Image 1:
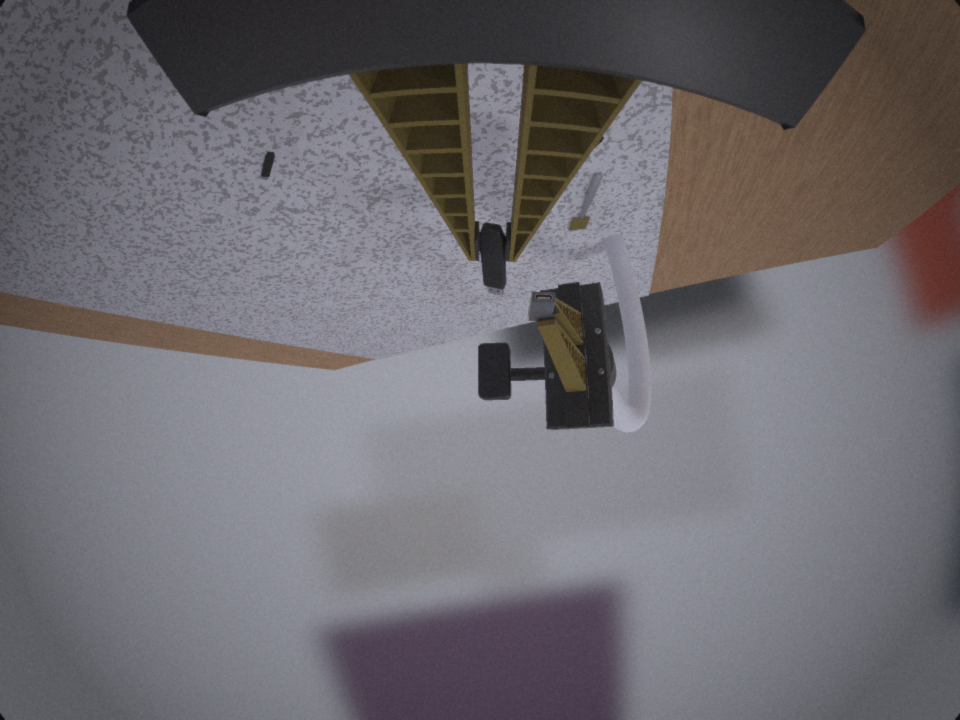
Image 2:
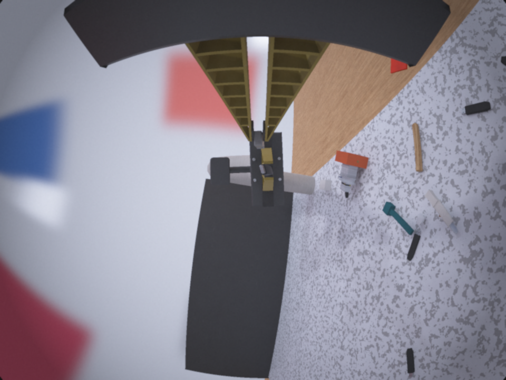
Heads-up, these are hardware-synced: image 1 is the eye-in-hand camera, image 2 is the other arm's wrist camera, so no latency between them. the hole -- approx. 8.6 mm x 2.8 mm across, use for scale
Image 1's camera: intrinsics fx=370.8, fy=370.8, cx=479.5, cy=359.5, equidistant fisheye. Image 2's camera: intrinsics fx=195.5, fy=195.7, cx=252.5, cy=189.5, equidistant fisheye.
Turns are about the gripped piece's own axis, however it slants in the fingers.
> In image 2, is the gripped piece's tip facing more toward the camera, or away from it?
Toward
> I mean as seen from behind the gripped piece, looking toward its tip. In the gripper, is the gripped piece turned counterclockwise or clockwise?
Clockwise
